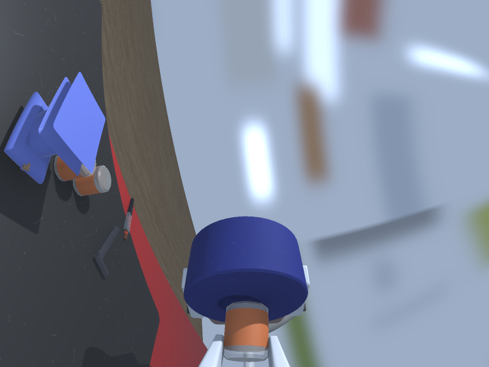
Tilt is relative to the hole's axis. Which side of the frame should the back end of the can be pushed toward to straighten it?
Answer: Right
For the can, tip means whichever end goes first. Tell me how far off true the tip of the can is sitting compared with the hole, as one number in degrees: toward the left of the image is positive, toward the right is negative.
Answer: -3°
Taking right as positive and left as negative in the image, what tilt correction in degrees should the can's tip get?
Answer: -3°
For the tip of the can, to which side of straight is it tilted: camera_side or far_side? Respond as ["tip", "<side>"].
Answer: ["tip", "camera_side"]
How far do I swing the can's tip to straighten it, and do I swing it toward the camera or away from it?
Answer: 5°, away from the camera
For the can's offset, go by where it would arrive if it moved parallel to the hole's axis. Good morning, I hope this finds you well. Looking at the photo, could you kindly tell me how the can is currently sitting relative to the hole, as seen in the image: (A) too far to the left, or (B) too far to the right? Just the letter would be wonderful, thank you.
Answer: B
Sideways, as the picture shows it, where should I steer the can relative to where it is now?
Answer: Further left
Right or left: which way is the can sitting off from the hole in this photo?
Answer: right
